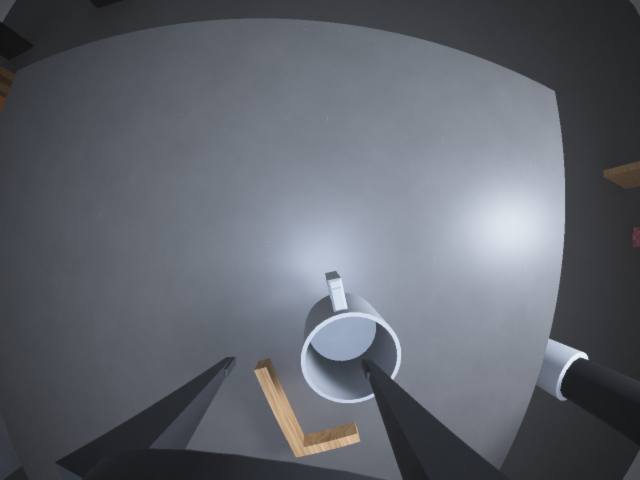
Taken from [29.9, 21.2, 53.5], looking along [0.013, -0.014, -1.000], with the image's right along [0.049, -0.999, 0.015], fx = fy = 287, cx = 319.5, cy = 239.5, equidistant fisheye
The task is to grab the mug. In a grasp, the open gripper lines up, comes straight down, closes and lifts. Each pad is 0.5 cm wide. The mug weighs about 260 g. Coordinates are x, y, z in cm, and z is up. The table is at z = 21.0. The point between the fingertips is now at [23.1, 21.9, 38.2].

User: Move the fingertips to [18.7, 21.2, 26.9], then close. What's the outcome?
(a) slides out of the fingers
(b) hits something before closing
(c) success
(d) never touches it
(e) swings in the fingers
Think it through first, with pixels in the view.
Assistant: Open fingertips: [273, 356] and [347, 357]
Their height above the table: 5.9 cm
Way in: clear.
The fingers overlap it by 3.7 cm from their tips.
Width at the pads: 0.4 cm
Once gripped, the pads press on it head-on.
Weight: about 260 g
Center of mass: [344, 334], 4.3 cm horizontally from the middle of where it's gripped
The pads can hold that.
Answer: c

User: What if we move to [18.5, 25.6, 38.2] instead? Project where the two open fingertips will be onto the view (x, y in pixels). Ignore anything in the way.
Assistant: [186, 413] and [294, 424]

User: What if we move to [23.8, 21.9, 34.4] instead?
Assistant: [250, 329] and [353, 330]

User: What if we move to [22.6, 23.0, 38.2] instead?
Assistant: [218, 364] and [341, 369]

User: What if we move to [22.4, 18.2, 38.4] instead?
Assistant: [299, 377] and [422, 371]

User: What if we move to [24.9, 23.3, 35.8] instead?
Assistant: [224, 317] and [335, 320]

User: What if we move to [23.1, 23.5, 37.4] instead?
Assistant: [214, 351] and [332, 356]

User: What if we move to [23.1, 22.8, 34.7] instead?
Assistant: [236, 339] and [340, 342]
